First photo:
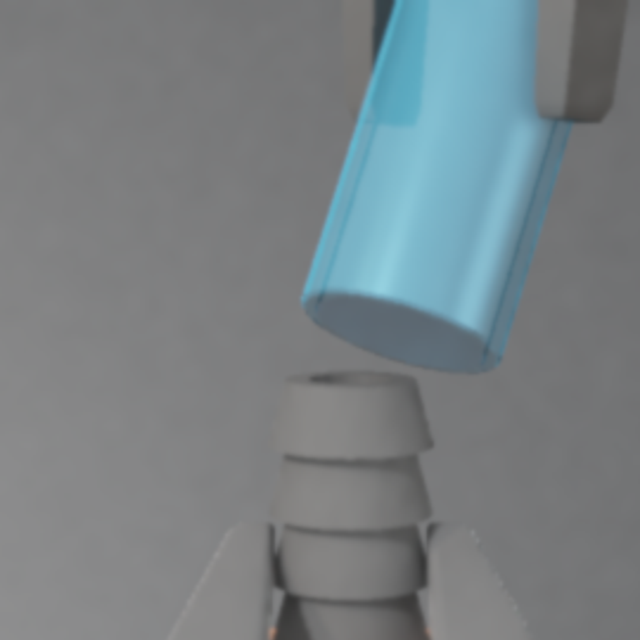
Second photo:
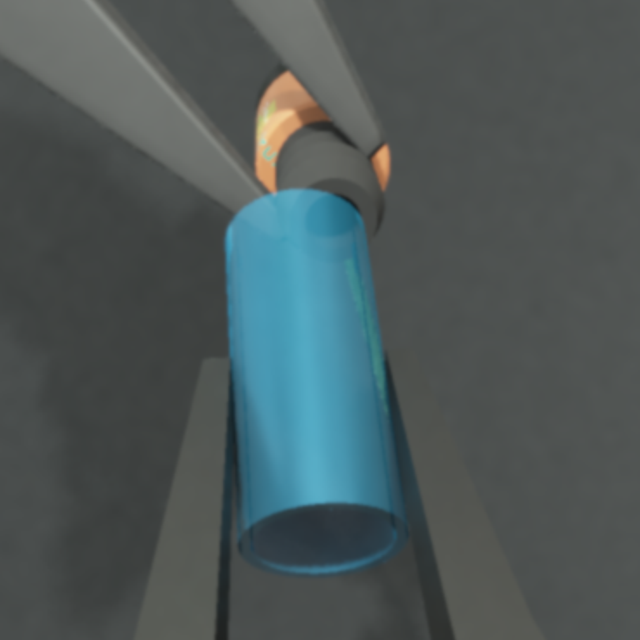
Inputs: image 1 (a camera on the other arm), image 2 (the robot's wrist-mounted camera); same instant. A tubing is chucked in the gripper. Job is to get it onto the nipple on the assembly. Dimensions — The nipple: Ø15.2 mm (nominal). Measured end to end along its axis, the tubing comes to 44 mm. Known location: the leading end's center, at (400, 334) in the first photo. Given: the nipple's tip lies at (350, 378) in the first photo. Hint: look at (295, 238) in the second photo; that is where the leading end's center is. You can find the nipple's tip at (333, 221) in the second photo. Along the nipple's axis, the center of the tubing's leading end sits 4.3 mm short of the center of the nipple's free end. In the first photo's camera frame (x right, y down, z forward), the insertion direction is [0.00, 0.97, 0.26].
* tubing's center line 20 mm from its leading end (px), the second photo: (306, 361)
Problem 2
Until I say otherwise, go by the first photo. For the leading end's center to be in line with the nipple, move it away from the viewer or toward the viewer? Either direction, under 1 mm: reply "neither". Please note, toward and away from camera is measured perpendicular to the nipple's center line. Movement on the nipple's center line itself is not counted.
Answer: away
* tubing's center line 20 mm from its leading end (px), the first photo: (464, 127)
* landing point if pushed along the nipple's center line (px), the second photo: (294, 228)
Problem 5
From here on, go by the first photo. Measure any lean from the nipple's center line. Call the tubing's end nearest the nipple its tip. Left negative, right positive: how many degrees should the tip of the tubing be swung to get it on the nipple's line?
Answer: 17°
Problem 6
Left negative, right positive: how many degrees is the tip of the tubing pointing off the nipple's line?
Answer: -17°
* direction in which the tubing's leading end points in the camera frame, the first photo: [-0.29, 0.95, -0.12]
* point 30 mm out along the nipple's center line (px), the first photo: (350, 29)
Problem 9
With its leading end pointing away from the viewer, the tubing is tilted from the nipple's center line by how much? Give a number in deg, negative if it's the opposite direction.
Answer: -22
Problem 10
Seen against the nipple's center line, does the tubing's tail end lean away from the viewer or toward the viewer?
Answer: away
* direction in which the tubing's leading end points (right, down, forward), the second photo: [-0.05, -0.84, 0.54]
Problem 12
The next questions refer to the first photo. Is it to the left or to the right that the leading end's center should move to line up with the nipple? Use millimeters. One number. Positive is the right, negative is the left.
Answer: -4.4
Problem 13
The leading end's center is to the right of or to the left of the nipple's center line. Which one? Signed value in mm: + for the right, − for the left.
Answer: +4.4
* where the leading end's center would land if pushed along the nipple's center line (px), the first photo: (399, 383)
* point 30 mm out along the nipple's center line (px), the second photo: (350, 310)
